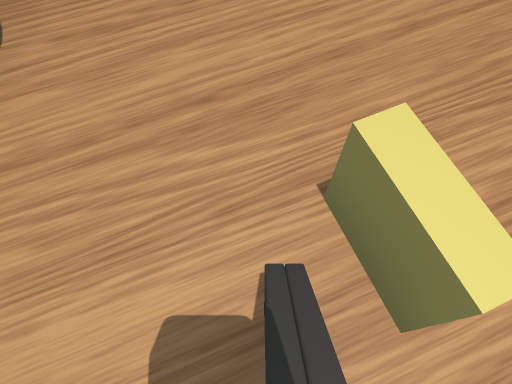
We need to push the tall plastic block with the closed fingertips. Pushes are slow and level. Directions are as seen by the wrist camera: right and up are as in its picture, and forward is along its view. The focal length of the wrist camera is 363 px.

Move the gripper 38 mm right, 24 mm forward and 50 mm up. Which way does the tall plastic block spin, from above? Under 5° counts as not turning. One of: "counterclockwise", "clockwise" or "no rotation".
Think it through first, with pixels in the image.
The push goes from (283, 288) to (361, 169).
In the image, it goes mostly up.
The center of mass is at (402, 228). Projected to the push's height, it's at (389, 241).
The push's line passes left of the center of mass.
Pushing up, left of the center of mass, turns it clockwise.
Answer: clockwise
